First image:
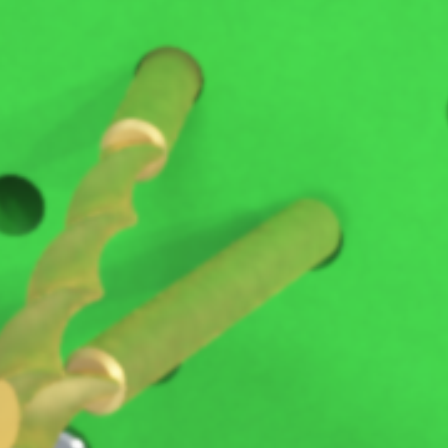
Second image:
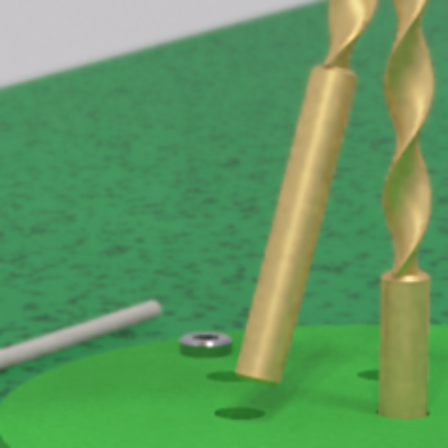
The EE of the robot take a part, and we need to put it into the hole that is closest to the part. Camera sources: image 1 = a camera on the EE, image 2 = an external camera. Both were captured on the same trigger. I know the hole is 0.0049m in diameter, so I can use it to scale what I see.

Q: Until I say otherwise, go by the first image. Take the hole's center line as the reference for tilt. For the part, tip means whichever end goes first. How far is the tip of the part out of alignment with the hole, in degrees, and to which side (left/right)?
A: 19 degrees, right
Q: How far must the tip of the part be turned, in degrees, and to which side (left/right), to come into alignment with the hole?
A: 19 degrees, left
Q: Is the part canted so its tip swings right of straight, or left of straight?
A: Right
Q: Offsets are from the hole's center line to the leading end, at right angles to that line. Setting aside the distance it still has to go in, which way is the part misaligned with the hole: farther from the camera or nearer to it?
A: Nearer
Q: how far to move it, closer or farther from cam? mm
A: farther, 2.7 mm
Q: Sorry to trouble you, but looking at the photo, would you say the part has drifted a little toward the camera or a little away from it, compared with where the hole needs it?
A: toward
